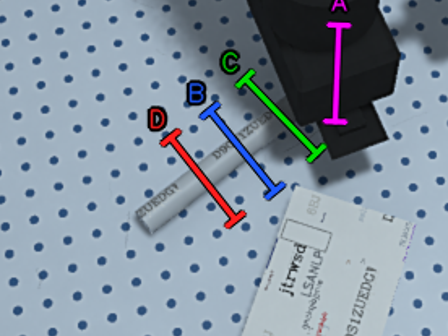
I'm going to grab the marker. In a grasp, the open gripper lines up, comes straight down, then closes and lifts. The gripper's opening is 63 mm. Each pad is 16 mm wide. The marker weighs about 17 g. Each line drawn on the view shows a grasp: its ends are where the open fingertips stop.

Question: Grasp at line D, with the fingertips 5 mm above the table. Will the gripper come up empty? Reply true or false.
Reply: false
